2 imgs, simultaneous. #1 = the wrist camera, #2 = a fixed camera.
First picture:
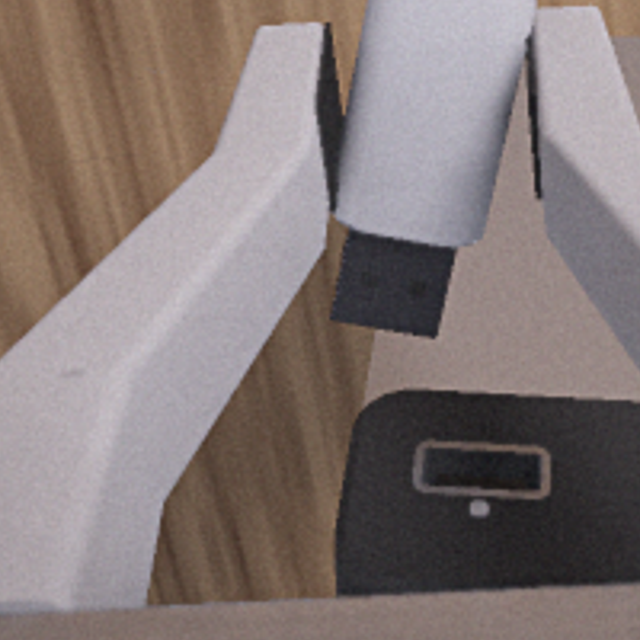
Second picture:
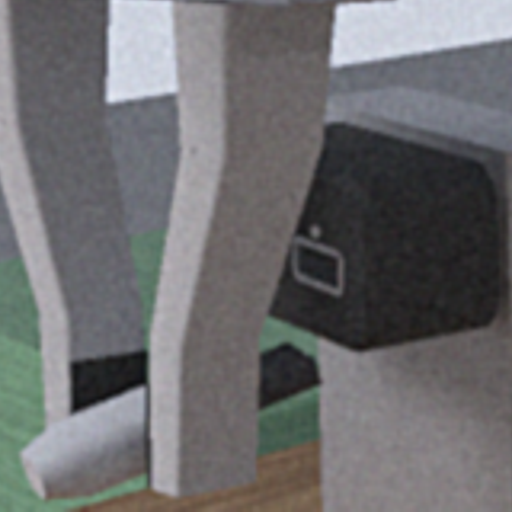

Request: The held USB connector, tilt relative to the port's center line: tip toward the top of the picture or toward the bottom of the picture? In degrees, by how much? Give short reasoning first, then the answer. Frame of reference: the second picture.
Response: Tip at [305, 362]
30 mm back along its center line: [126, 436]
If it were straight, that would be at [133, 397]
The difference has a component of 39.1 px toward the bottom of the picture
At about 6.95 px/mm, that's 39.1 / 6.95 = 5.6 mm
Its rear end leans asin(5.6 / 30) = 11° that way, so its tip points toward the top of the picture
=> up, 11°

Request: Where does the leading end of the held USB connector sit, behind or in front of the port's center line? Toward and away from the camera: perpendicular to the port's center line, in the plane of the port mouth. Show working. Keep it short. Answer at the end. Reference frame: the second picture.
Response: The second picture: tip at [305, 362], port at [317, 265]
The first picture: tip at [383, 321], port at [481, 469]
Let g be the gap along the axis, d the offset away from the second picture's camera, and s the offset downward in the second picture
s ≈ 14.1 mm
In the second picture it looks 4.4 mm out along the axis: 0.86 g + 0.51 d - 0.01 s = 4.4
In the first picture it looks -11.2 mm across the axis (right is positive): 0.96 d - 0.27 s = -11.2
Solving: g = 9.8 mm, d = -7.7 mm
=> in front

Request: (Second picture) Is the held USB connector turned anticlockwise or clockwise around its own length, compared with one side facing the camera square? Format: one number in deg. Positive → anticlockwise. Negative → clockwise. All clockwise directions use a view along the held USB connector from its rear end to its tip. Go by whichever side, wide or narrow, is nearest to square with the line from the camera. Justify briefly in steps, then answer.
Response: Across its tip, its midline runs from [301, 348] to [309, 375]
Square to the camera, that would run from [300, 348] to [311, 376]
So it's rolled about 19° clockwise
=> -19

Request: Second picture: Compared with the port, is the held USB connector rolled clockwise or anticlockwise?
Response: anticlockwise

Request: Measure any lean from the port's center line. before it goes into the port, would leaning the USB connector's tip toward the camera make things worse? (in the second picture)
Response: yes
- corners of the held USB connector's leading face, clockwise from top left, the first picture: [331, 302], [436, 320], [437, 340], [329, 321]
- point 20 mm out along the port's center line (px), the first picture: [484, 326]
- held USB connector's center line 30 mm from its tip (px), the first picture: [437, 68]
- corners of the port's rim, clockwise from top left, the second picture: [296, 241], [339, 257], [339, 290], [296, 273]
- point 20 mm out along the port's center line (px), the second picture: [209, 285]
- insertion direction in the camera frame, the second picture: [0.85, -0.04, 0.52]
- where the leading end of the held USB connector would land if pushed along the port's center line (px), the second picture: [359, 351]
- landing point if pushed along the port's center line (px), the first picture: [385, 387]
